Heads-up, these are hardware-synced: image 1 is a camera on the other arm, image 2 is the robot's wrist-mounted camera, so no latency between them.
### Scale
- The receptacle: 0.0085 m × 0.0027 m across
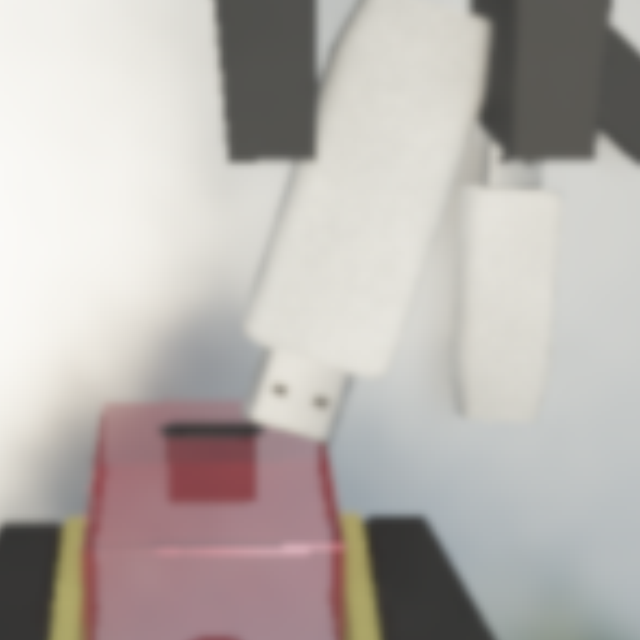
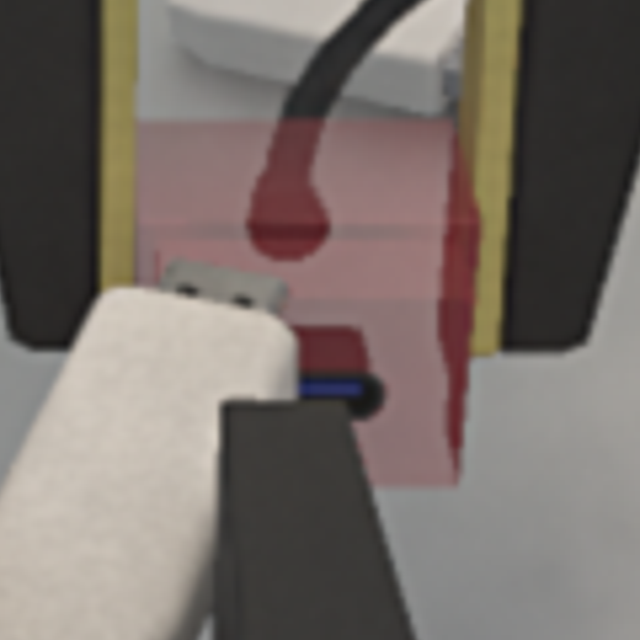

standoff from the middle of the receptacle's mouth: 4.9 mm
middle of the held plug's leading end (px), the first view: [286, 428]
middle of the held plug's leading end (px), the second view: [228, 280]
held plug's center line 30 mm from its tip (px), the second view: [79, 606]
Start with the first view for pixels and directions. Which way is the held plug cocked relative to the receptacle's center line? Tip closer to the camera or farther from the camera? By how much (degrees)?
closer, 9.2°
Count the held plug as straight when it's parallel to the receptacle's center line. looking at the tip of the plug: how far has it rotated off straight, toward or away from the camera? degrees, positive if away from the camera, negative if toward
-9.2°
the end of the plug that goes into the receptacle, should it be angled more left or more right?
right
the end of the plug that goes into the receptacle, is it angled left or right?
left
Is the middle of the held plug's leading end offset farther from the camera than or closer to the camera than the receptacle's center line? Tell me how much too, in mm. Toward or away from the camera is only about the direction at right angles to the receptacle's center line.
closer, 11.8 mm
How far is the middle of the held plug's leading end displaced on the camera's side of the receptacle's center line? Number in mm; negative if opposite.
11.8
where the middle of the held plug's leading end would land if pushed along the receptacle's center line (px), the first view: [286, 481]
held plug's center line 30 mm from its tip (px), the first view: [398, 94]
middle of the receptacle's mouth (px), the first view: [211, 430]
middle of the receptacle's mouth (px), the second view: [313, 395]
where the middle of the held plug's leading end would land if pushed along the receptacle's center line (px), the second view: [225, 243]
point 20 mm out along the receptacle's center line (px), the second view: [339, 574]
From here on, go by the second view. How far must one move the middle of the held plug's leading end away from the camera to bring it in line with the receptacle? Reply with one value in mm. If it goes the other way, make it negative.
12.8
